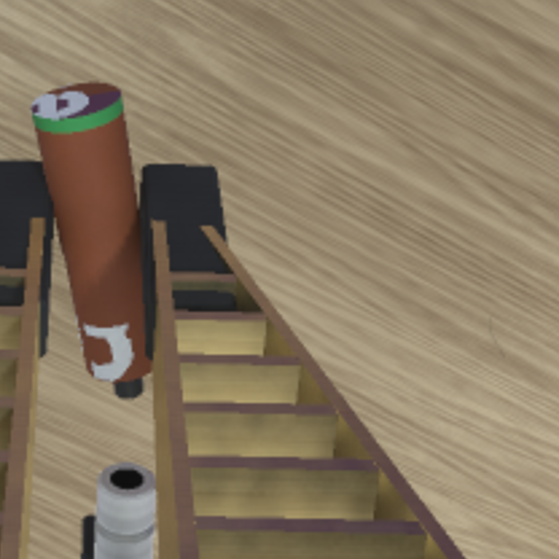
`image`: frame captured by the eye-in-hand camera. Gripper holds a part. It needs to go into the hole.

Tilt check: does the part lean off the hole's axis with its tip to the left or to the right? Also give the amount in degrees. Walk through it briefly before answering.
Tip at (129, 391)
30 mm back along its center line: (91, 185)
If it were straight, that would be at (139, 183)
The difference has a component of 47.6 px to the left
At about 8.18 px/mm, that's 47.6 / 8.18 = 5.8 mm
Its rear end leans asin(5.8 / 30) = 11° that way, so its tip points to the right
Answer: 11° right

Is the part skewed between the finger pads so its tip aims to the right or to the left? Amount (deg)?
11° right

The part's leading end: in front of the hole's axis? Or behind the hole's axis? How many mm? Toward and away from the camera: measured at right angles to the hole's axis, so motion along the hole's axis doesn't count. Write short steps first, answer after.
Tip at (129, 391), hole at (127, 478)
Gap along the axis ≈ 10.0 mm
Pushed straight in, it lands at (126, 454)
Its miss has a component of 24.0 px away from the viewer
Scale that way ≈ 4.65 px/mm
Offset = 24.0 / 4.65 = 5.2 mm
Answer: 5.2 mm behind

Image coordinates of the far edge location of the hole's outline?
(127, 468)

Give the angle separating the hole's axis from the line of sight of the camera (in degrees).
53

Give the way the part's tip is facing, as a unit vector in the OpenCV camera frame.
[0.16, 0.91, 0.38]

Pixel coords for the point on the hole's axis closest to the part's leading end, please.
(130, 414)
